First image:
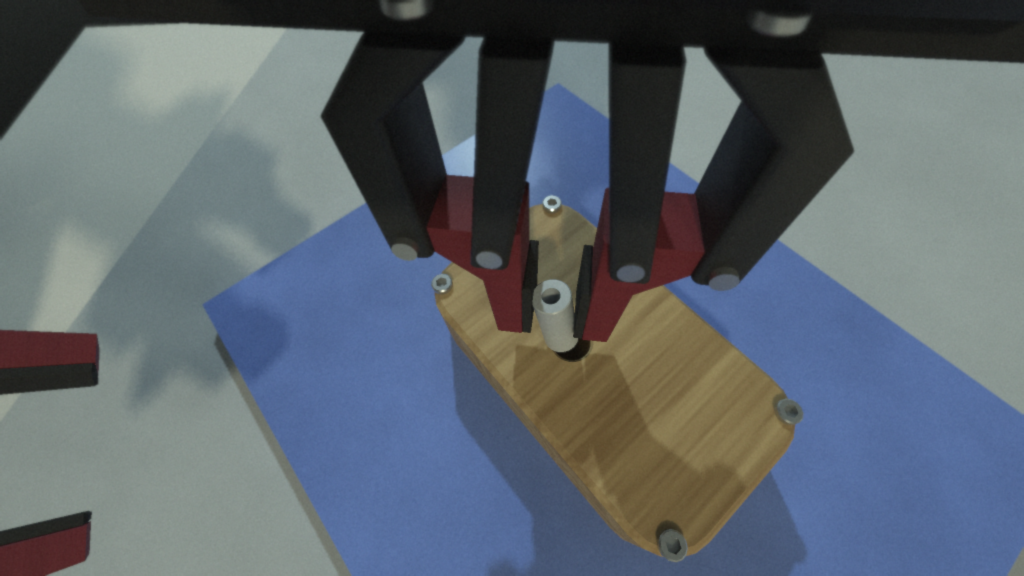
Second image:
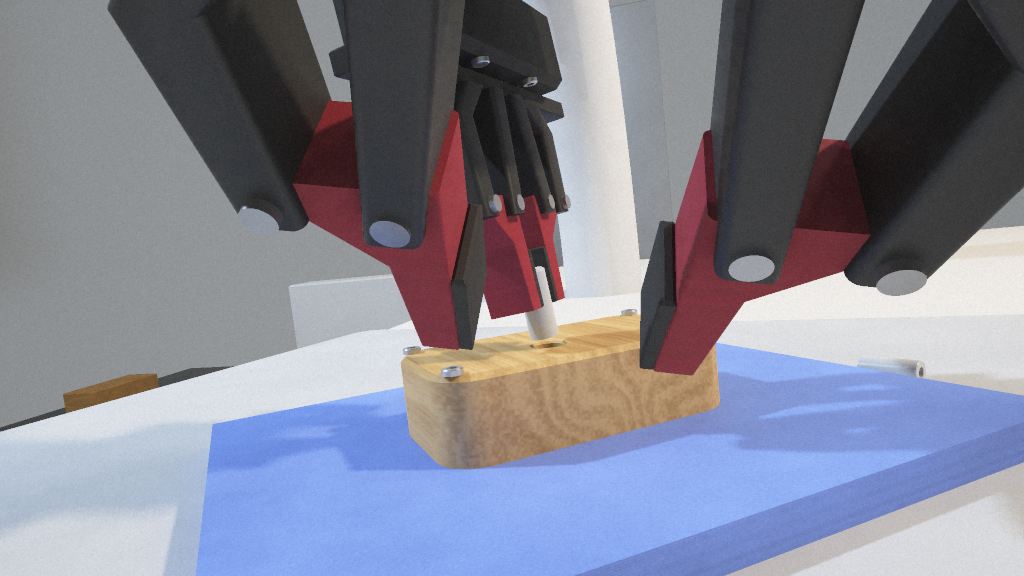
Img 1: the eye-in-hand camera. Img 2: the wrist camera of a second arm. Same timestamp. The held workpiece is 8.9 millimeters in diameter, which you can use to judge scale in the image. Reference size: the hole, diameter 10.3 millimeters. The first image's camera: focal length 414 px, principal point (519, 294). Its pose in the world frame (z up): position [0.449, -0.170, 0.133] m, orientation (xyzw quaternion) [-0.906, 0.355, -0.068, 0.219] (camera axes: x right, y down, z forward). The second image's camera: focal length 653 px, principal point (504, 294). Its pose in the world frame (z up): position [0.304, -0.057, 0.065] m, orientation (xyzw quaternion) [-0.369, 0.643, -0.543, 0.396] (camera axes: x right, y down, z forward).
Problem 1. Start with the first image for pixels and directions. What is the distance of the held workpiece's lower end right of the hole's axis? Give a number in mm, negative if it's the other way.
-2.9
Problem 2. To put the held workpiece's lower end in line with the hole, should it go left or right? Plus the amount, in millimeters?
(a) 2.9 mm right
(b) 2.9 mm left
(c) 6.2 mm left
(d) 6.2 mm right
a
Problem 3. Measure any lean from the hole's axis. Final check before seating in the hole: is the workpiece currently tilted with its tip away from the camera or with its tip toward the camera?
It is tilted with its tip 2° toward the camera.
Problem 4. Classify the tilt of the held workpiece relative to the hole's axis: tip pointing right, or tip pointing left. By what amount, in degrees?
10° right
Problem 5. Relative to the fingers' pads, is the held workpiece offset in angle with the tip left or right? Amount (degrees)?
10° right
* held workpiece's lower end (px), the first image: (561, 336)
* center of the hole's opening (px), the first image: (571, 341)
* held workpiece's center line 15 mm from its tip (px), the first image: (554, 308)
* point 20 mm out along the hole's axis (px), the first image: (578, 310)
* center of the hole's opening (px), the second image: (548, 344)
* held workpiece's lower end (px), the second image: (544, 334)
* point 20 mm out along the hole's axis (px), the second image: (541, 280)
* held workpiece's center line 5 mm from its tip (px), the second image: (540, 319)
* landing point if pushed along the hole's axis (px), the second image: (545, 346)
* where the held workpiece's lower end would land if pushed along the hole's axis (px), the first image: (560, 340)
